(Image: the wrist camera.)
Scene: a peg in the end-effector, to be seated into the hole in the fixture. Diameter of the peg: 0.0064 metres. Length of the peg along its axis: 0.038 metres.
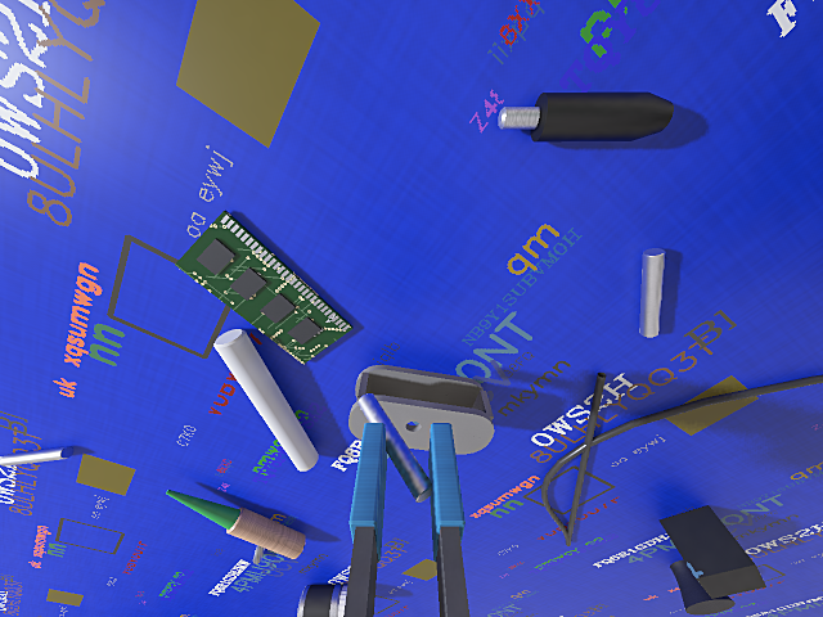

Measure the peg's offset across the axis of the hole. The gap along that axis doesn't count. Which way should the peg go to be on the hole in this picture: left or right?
right
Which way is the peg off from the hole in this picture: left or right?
left
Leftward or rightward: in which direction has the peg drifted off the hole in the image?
Leftward
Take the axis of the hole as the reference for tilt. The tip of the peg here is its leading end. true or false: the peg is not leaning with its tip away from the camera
true
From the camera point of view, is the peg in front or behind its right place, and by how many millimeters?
In front, 24 mm
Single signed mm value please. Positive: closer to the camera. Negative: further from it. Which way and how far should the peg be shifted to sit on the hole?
-24
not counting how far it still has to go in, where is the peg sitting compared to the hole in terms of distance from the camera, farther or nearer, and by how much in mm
nearer, 24 mm
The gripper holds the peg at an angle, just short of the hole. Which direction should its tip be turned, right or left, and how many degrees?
Right, 33 degrees
